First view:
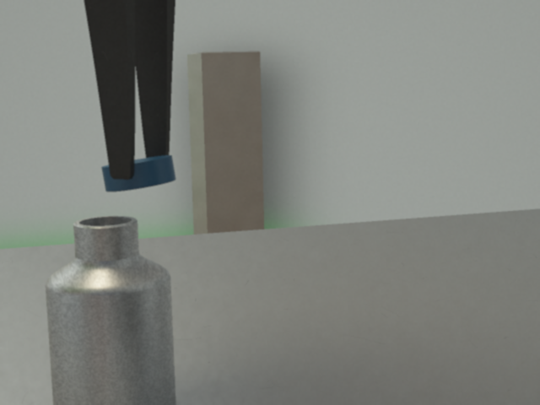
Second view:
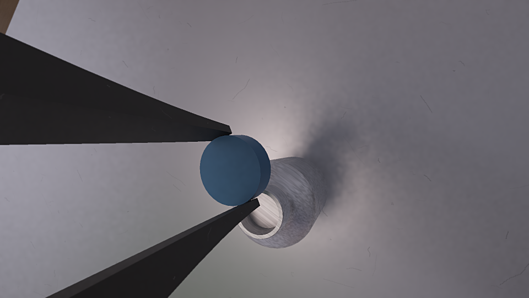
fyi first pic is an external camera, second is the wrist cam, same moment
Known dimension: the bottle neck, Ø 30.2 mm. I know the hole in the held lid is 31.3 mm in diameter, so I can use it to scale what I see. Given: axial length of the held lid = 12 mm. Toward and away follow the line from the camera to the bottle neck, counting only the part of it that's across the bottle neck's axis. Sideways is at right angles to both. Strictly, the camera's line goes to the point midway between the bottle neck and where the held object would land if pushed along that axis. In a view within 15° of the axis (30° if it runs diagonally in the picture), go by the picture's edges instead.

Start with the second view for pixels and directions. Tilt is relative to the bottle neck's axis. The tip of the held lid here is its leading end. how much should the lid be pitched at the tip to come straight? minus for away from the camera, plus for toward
-7.8°
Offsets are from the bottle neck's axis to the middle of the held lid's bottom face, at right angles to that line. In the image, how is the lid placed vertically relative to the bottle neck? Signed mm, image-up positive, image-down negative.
+27 mm
